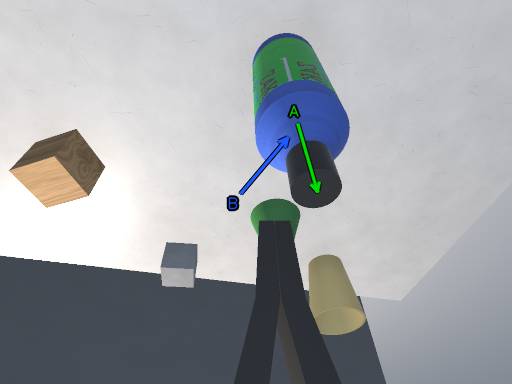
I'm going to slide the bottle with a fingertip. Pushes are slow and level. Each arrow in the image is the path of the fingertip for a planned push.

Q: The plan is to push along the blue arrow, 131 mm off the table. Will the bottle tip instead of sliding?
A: Yes.
